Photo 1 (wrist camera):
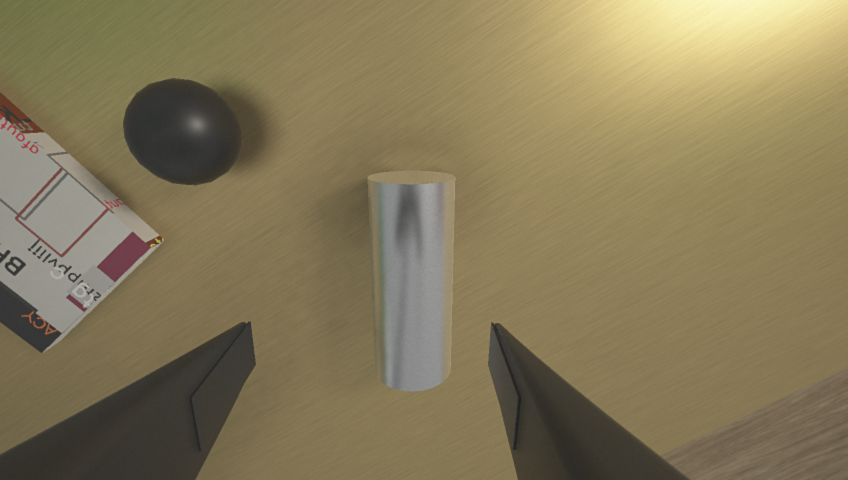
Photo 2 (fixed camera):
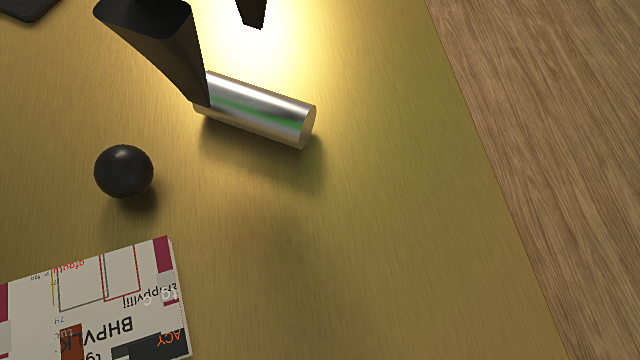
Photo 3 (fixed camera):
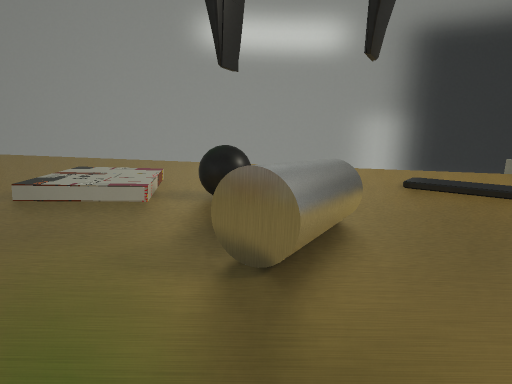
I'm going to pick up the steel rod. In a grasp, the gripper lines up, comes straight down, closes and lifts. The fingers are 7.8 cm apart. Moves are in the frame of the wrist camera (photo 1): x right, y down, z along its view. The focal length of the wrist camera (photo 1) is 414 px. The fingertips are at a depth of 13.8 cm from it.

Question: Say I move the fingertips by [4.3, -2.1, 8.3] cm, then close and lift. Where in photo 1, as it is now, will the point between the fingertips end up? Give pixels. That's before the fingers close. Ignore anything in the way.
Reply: [472, 266]

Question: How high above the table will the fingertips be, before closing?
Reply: 0.6 cm

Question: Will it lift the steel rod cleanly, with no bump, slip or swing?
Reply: No.
